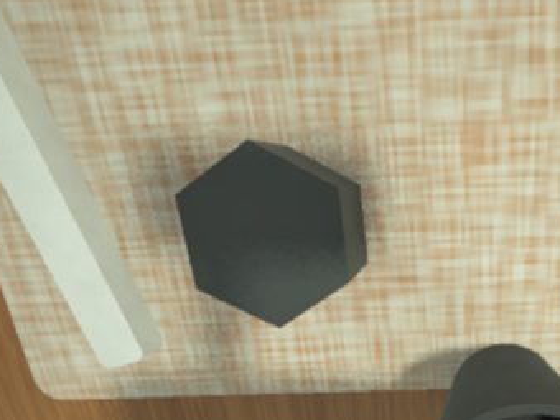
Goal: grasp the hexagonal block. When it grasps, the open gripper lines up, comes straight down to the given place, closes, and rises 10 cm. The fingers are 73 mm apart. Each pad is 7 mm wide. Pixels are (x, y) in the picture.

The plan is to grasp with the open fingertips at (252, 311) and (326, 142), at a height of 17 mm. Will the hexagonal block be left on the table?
No
